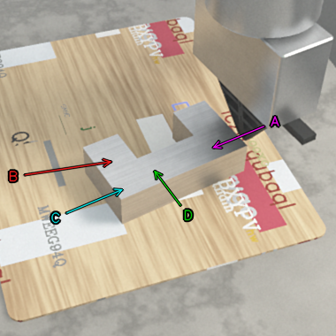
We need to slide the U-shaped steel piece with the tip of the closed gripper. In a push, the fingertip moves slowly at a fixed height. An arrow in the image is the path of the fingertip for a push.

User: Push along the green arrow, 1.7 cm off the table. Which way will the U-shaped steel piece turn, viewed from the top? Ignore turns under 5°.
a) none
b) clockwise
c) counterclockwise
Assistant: b
